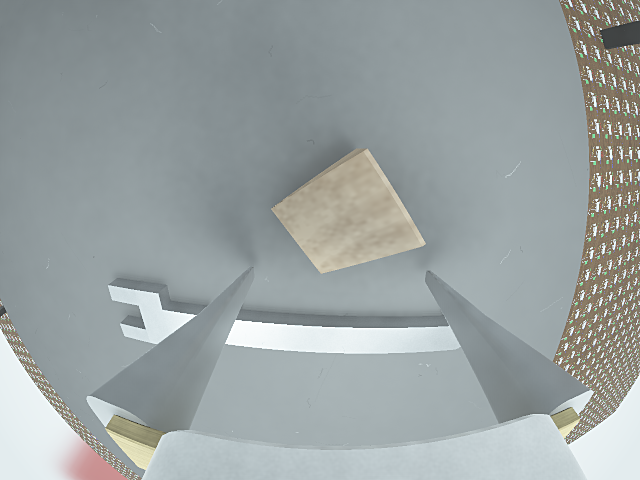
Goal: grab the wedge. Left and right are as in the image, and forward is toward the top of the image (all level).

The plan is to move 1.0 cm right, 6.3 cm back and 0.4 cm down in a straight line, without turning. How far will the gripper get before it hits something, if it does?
About 3.0 cm
